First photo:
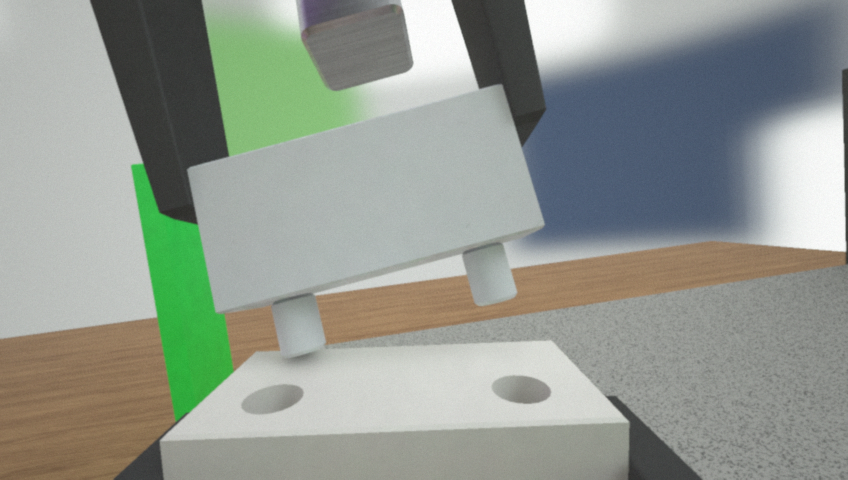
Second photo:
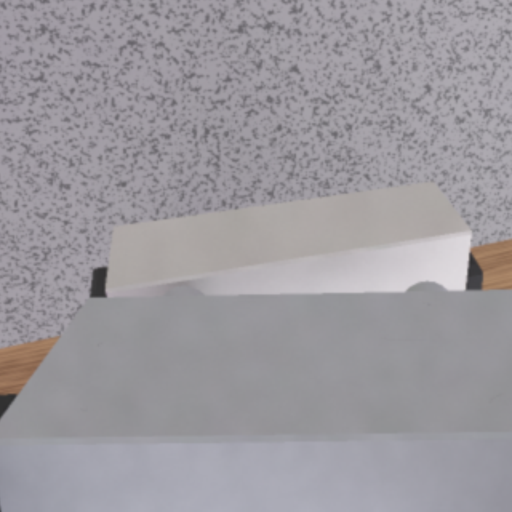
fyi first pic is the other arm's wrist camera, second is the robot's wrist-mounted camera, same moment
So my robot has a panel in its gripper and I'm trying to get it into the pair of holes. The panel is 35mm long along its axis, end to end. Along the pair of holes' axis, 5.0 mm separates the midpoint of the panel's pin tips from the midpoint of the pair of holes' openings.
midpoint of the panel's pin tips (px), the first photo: (400, 326)
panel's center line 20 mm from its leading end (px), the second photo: (300, 398)
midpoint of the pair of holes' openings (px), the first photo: (397, 393)
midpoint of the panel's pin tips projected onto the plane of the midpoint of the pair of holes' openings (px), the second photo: (298, 282)

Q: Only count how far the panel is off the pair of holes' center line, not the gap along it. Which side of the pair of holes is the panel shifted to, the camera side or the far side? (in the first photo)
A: The far side, 13.6 mm.

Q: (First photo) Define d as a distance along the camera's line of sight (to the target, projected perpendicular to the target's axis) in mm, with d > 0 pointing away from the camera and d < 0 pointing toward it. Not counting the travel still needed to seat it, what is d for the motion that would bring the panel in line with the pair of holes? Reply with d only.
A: -13.6
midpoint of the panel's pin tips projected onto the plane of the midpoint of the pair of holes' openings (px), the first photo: (401, 354)
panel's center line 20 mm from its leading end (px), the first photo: (373, 217)

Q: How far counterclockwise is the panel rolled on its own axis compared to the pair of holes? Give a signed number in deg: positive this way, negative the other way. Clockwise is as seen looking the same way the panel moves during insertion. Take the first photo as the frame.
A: -1
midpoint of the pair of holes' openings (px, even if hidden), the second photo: (301, 348)
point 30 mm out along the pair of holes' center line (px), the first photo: (388, 177)

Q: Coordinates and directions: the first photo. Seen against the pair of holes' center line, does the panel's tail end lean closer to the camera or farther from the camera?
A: farther

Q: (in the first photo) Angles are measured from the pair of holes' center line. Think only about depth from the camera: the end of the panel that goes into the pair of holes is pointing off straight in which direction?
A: Toward the camera
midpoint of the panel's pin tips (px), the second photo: (305, 305)
